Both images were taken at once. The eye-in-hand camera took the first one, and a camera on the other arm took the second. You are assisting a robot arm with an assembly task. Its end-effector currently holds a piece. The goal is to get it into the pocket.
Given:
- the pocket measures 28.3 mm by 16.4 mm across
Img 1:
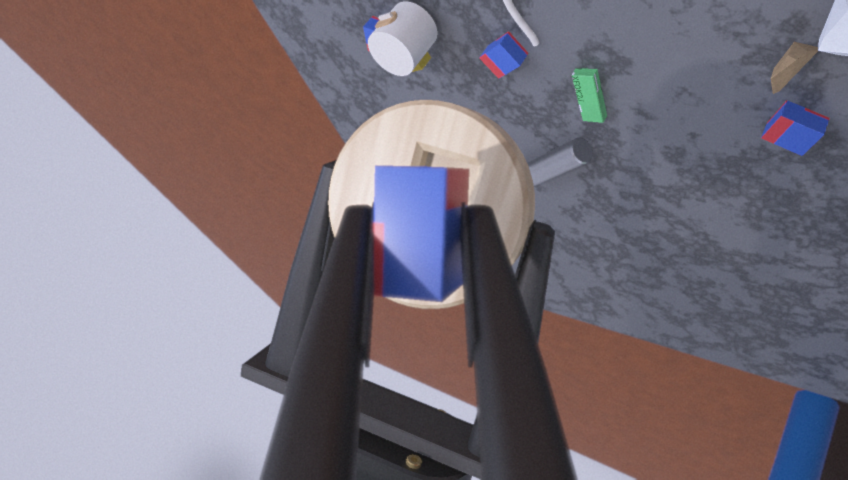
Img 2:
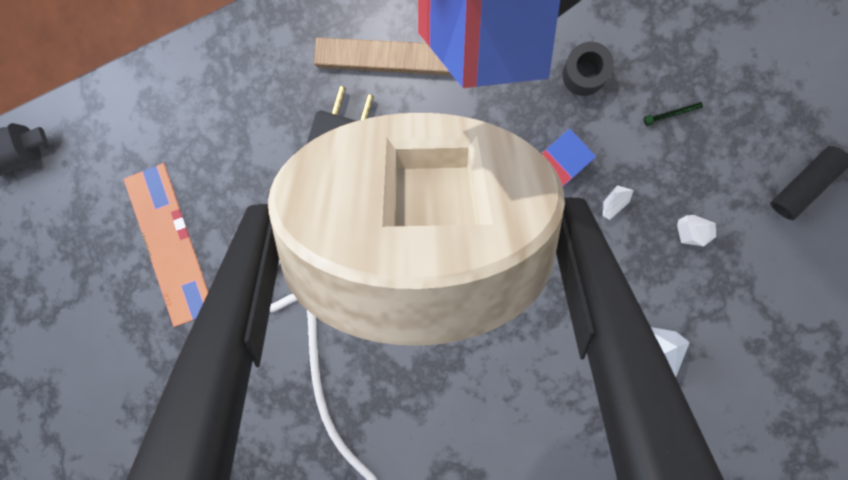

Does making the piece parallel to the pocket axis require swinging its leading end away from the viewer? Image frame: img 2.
yes
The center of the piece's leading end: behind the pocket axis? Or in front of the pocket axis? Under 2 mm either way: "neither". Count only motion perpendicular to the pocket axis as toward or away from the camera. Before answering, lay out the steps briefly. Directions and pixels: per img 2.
Img 2: leading end at (478, 55), pocket at (434, 176)
Img 1: leading end at (436, 224), pocket at (435, 207)
Let g be the gap along the axis, d the offset away from img 2's camera, and s the offset to the right in img 2
s ≈ 7.7 mm
In img 2 it looks 21.4 mm out along the axis: 0.83 g + 0.56 d - 0.02 s = 21.4
In img 1 it looks 1.0 mm out along the axis: 0.29 g - 0.6 d - 0.75 s = 1.0
Solving: g = 25.3 mm, d = 1.0 mm
Answer: neither
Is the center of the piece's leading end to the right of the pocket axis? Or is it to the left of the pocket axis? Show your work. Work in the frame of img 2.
Leading end at (478, 55), pocket at (434, 176)
Gap along the axis ≈ 25.4 mm
Pushed straight in, it lands at (472, 174)
Its miss has a component of 37.6 px to the right
Scale that way ≈ 4.87 px/mm
Offset = 37.6 / 4.87 = 7.7 mm
Answer: right
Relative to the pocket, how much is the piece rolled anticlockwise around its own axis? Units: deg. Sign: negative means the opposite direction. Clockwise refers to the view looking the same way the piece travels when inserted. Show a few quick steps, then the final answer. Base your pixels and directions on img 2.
Across its leading end, its midline runs from (437, 59) to (517, 51)
Matched to the pocket, that would run from (436, 55) to (519, 55)
So it's rolled about 14° anticlockwise
Answer: 14
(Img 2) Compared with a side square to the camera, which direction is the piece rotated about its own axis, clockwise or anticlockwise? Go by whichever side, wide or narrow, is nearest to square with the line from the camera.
anticlockwise
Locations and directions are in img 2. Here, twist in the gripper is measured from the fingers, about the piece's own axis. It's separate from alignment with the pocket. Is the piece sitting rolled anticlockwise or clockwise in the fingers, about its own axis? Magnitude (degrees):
clockwise, 2°
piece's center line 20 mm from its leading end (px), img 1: (412, 232)
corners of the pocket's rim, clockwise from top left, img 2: (395, 141), (468, 139), (481, 217), (393, 219)
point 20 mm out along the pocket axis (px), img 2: (434, 85)
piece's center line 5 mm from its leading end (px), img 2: (479, 27)
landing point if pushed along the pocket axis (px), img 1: (461, 213)
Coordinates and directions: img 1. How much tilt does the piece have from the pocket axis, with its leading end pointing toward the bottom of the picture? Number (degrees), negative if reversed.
2
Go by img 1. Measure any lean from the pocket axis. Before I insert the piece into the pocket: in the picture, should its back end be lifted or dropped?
Dropped
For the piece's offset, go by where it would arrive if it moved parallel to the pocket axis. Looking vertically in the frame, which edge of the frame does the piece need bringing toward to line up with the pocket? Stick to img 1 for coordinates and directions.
The top edge
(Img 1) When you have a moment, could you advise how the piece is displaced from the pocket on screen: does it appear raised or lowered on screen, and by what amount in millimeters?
Lowered, 4.3 mm
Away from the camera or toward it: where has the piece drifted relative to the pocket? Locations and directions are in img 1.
Toward it
